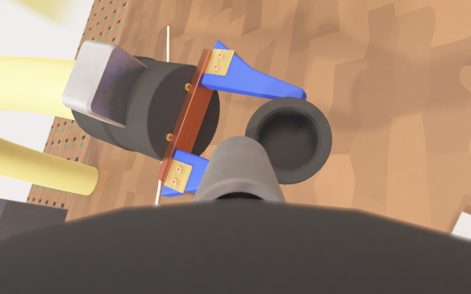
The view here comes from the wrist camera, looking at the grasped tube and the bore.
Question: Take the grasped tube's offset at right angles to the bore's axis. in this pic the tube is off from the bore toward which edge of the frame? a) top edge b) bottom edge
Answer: b

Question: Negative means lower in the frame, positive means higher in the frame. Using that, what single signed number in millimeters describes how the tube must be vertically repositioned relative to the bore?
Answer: +12.5 mm

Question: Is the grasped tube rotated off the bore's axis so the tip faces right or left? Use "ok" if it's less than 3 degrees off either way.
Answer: left

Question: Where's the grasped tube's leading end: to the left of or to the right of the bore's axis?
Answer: left

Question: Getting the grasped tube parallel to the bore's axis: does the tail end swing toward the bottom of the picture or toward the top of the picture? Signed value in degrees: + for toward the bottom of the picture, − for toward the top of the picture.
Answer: -15

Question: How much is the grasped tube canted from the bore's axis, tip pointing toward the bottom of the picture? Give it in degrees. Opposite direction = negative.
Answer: -15

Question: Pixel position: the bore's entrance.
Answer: (287, 139)

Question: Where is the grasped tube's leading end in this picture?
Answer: (239, 164)

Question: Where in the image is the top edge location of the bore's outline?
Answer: (287, 109)

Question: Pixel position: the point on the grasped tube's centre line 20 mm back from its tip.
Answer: (239, 176)

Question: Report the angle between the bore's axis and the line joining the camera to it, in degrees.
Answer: 7

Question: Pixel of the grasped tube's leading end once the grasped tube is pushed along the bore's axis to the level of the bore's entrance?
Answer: (240, 165)

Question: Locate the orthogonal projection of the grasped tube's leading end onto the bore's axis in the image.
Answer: (288, 138)

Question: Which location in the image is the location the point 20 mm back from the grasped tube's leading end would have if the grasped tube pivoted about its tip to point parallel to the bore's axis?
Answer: (234, 163)
